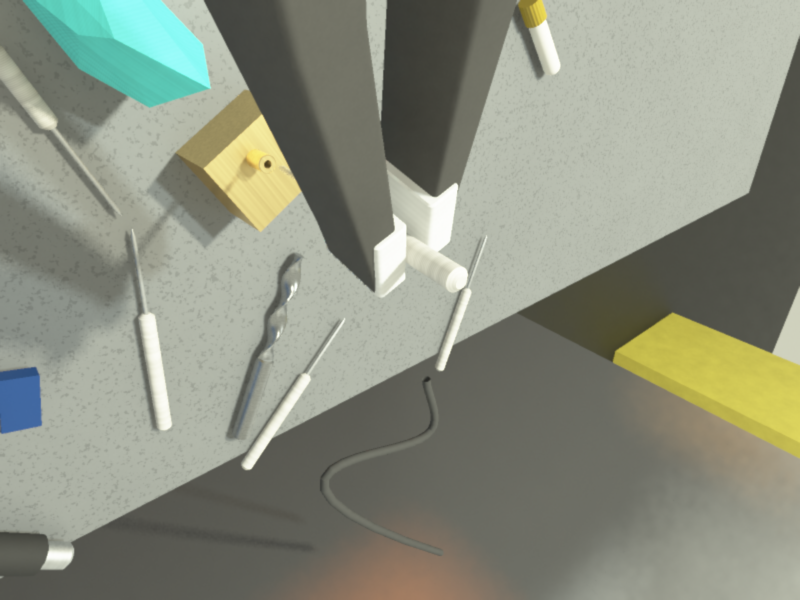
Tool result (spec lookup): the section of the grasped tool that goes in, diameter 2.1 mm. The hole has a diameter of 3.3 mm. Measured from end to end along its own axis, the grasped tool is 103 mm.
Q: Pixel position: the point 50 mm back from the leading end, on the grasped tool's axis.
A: (347, 210)

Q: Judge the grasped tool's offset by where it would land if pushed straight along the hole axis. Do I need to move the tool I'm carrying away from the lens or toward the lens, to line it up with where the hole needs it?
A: I need to move it away from the lens.

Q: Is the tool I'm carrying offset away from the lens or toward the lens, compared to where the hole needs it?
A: It's offset toward the lens.

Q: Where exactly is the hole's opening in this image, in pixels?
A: (267, 164)

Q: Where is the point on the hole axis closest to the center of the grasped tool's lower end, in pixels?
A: (280, 170)

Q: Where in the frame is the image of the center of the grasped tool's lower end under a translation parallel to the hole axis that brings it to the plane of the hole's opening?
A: (265, 159)

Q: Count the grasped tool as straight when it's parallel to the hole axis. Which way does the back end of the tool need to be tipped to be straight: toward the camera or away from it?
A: The back end needs to be tipped away from the camera.

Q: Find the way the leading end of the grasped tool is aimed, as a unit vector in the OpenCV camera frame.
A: [-0.58, -0.44, 0.68]

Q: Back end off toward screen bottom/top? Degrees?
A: Toward screen bottom, 4°

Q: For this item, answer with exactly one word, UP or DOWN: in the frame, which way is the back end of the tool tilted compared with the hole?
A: DOWN

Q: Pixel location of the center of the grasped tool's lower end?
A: (278, 165)

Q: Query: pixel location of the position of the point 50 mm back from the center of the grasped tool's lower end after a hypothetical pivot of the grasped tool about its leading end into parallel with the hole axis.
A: (357, 201)

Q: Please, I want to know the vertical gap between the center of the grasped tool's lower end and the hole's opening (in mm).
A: 10.1 mm
